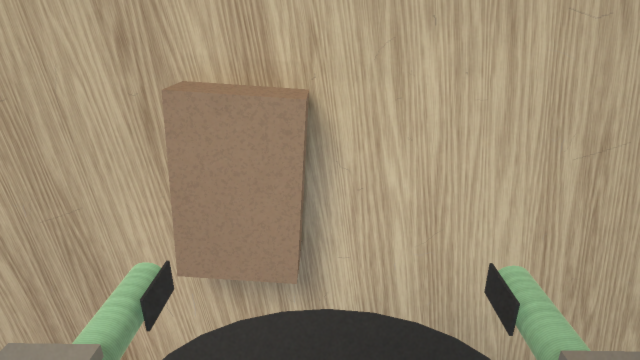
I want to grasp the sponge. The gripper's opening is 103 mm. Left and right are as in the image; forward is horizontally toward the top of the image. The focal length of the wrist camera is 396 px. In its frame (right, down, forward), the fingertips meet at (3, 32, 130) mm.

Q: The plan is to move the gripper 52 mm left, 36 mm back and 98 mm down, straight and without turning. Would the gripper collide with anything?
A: No.

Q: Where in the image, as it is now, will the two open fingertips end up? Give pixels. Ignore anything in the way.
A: (155, 225) and (328, 227)
